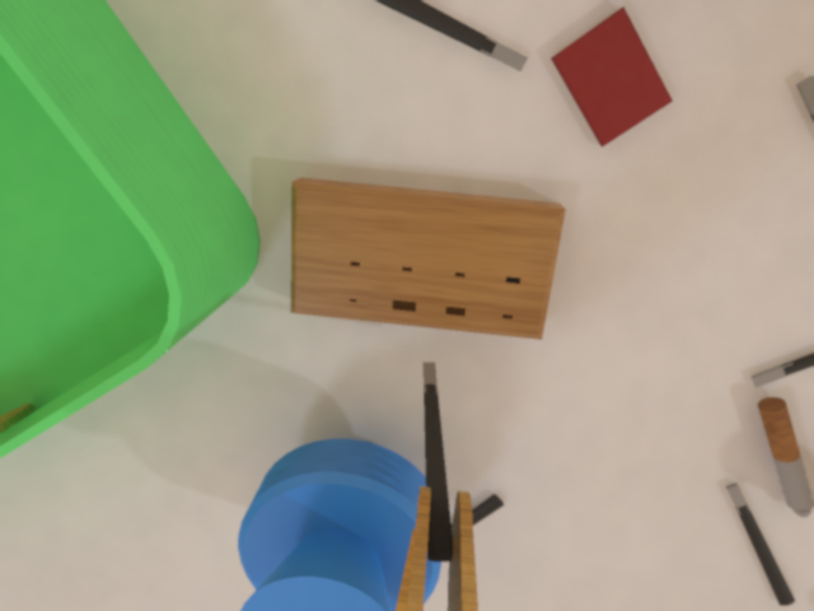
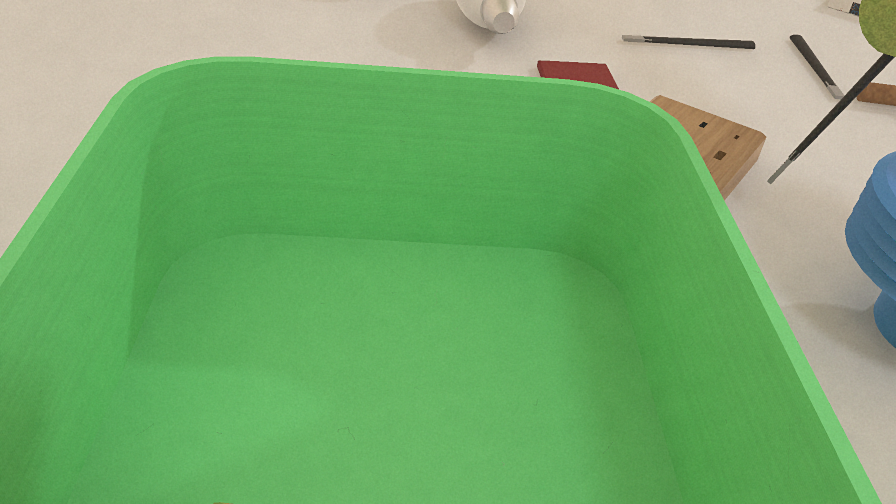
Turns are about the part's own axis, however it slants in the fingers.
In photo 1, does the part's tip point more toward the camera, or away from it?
away

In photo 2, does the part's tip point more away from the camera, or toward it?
away

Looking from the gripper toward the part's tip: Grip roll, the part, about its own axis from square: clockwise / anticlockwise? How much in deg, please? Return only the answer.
clockwise, 1.1°
